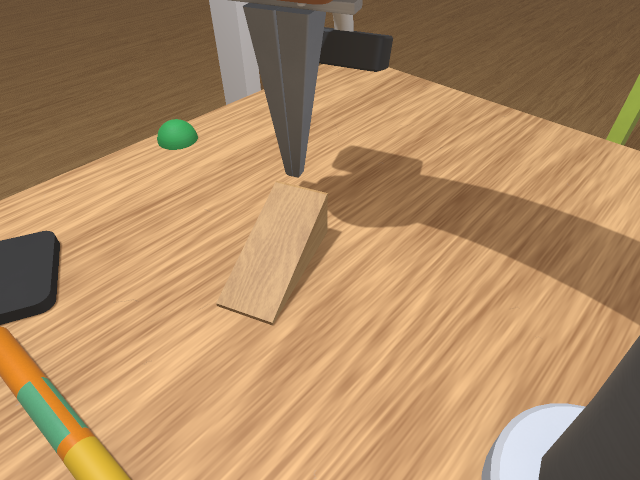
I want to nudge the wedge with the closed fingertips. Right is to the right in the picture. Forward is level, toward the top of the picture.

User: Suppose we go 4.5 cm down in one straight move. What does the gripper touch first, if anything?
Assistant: The table
